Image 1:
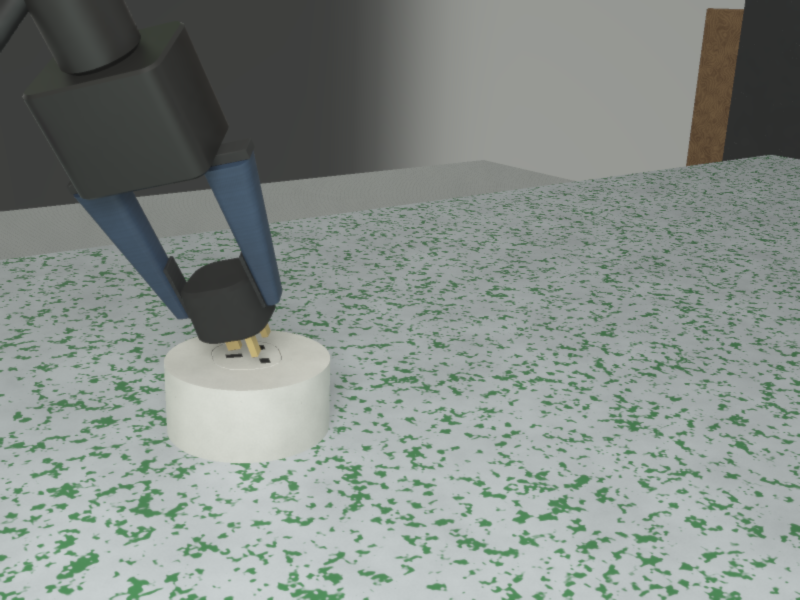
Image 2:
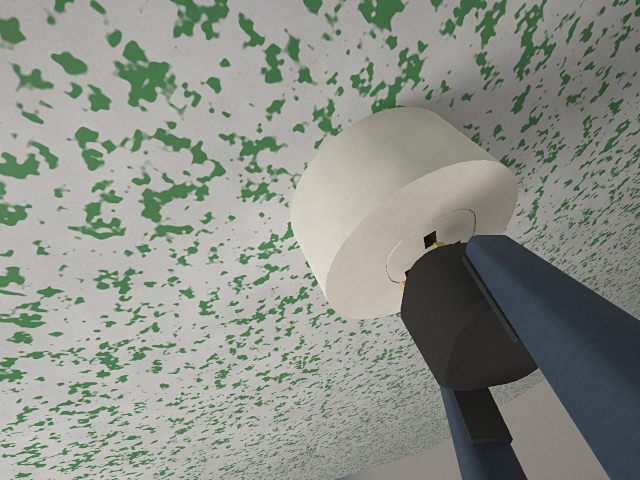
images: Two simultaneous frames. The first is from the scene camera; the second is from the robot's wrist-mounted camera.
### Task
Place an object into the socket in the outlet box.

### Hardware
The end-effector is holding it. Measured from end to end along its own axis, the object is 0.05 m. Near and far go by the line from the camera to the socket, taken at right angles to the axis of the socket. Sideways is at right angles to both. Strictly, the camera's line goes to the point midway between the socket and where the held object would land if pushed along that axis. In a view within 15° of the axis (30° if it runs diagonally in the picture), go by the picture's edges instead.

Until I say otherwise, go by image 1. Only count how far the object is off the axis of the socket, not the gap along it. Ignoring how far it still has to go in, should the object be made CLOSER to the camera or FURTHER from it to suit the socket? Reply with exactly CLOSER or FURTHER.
FURTHER
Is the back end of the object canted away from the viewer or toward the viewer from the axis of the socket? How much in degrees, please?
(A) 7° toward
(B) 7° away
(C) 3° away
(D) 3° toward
A
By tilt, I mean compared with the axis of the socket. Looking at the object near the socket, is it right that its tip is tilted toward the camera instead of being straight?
No
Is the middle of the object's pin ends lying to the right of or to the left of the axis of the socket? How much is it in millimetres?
Right, 0.4 mm
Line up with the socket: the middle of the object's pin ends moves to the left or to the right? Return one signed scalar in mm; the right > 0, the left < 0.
-0.4
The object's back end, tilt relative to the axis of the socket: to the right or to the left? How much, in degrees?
Left, 18°
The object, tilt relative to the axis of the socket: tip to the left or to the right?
Right
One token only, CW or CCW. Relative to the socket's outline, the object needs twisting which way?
CCW
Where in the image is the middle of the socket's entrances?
(246, 355)
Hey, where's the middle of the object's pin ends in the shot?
(247, 346)
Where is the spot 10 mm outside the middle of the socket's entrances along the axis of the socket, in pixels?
(246, 339)
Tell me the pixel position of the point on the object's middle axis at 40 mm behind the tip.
(225, 289)
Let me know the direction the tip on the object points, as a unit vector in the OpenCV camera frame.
[0.25, 0.86, 0.45]
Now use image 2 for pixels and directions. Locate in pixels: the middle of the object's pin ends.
(432, 263)
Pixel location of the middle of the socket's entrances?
(431, 248)
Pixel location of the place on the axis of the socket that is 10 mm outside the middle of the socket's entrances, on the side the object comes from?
(444, 264)
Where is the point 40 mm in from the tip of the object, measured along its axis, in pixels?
(486, 327)
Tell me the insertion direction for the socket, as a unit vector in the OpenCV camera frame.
[-0.38, -0.69, 0.62]
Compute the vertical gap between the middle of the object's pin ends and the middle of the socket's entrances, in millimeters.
6.7 mm
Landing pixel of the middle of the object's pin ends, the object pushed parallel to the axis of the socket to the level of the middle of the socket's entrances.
(424, 252)
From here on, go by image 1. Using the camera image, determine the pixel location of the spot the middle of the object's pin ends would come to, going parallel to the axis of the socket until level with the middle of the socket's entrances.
(247, 357)
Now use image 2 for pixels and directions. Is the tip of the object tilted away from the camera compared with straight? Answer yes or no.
yes
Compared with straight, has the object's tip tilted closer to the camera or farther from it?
Farther from the camera.
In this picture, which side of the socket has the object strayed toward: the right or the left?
It has strayed toward the left.
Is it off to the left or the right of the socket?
left
